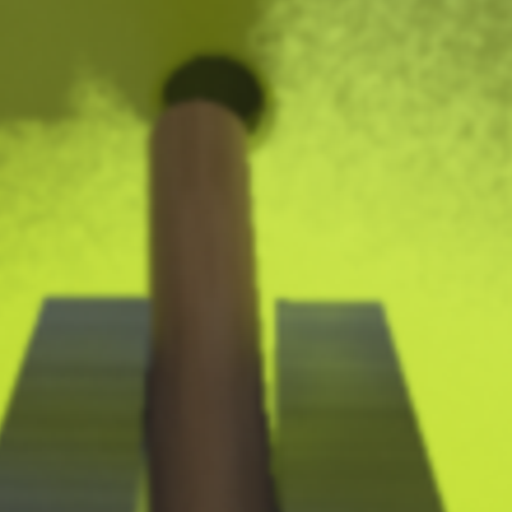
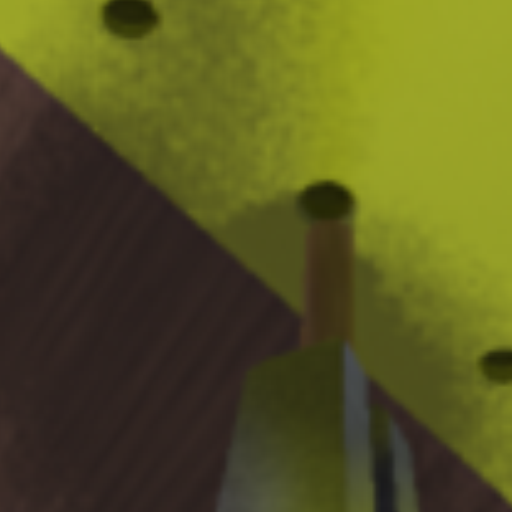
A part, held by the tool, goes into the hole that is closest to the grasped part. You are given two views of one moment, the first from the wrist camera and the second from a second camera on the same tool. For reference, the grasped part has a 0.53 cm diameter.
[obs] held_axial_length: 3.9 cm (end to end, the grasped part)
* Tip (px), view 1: (197, 147)
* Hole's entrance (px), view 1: (212, 108)
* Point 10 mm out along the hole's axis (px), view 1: (210, 192)
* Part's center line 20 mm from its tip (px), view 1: (205, 345)
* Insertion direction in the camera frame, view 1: [0.00, -0.45, 0.89]
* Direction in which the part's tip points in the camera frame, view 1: [-0.03, -0.47, 0.88]
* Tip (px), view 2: (330, 239)
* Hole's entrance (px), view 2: (327, 205)
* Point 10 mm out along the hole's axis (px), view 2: (325, 272)
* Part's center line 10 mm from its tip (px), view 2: (328, 307)
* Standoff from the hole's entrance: 4.5 mm
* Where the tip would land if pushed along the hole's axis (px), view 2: (331, 209)
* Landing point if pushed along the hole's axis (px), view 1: (198, 110)
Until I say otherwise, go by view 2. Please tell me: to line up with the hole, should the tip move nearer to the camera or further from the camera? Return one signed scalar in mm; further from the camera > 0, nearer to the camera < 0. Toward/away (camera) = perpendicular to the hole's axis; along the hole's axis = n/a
-0.6
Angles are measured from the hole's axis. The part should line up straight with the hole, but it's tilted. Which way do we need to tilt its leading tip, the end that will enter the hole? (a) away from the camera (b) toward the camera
b
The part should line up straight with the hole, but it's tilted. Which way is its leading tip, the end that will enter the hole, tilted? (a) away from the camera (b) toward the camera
a
